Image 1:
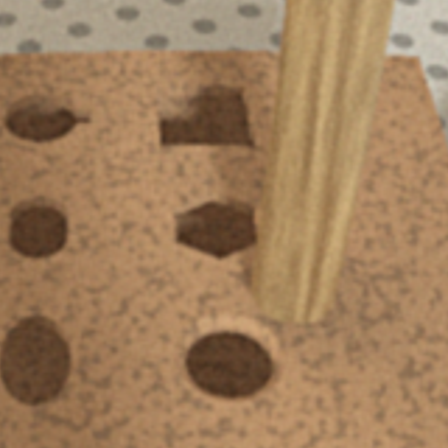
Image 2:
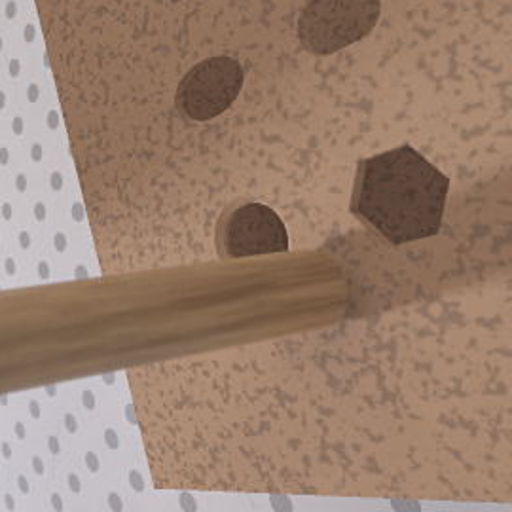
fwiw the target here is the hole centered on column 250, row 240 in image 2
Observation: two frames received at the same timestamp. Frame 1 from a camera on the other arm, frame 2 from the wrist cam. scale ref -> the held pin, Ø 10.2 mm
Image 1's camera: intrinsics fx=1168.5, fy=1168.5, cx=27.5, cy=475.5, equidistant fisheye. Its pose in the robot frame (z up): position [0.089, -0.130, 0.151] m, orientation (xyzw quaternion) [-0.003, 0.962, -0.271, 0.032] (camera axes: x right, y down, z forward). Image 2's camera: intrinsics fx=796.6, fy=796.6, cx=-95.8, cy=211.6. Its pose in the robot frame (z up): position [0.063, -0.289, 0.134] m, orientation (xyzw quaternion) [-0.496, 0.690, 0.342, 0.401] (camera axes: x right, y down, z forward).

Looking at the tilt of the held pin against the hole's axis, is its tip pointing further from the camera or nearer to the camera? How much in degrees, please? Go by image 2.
0°
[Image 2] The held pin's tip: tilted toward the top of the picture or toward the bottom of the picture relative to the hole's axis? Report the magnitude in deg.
0°
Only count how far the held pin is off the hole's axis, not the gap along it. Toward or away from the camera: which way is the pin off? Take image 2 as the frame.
Toward the camera
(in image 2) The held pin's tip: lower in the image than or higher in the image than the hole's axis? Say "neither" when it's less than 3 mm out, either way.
Lower
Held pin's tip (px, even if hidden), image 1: (292, 294)
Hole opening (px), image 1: (230, 357)
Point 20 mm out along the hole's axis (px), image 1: (245, 239)
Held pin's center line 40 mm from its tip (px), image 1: (336, 25)
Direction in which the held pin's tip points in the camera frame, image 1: [0.06, 0.52, 0.85]
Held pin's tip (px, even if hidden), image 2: (313, 288)
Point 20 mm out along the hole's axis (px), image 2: (141, 255)
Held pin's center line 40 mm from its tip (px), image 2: (58, 331)
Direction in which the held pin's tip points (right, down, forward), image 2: [0.89, -0.07, 0.45]
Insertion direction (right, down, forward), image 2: [0.89, -0.07, 0.44]
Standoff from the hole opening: 1 mm
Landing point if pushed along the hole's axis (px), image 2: (320, 287)
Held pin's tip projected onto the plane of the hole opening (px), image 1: (291, 301)
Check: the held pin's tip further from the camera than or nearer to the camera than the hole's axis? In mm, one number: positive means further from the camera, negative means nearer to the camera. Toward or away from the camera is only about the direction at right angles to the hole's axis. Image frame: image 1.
10
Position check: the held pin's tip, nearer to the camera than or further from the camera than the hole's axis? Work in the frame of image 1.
Further
